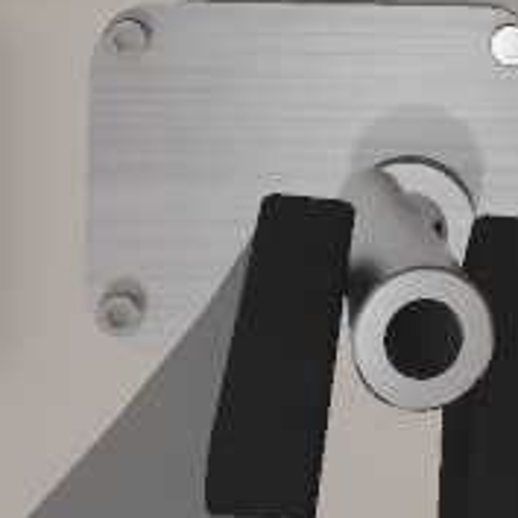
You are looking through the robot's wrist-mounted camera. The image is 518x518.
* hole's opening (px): [406, 232]
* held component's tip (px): [370, 202]
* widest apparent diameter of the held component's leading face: 69 px
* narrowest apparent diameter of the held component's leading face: 66 px
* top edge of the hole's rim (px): [406, 196]
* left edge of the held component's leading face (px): [336, 202]
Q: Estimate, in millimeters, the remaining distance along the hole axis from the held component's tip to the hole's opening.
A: Can't tell exactly when looking along the axis: probably 15 to 31 mm. A side view would settle it.
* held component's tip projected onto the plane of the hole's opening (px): [386, 172]
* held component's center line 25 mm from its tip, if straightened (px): [343, 252]
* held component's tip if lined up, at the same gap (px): [393, 271]
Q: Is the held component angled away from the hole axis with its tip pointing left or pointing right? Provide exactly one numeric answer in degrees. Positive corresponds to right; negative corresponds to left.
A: -8
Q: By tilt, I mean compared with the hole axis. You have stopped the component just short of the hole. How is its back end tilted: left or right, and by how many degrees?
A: Right, 8°
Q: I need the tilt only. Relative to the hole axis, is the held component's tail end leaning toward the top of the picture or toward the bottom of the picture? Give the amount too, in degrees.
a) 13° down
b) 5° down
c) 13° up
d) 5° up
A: d
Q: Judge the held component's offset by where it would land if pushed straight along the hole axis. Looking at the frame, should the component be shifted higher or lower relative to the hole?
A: Lower
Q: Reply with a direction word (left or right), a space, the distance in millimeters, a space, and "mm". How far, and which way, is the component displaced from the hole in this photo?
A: left 3 mm
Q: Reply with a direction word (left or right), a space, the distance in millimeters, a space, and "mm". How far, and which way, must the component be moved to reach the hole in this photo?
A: right 3 mm
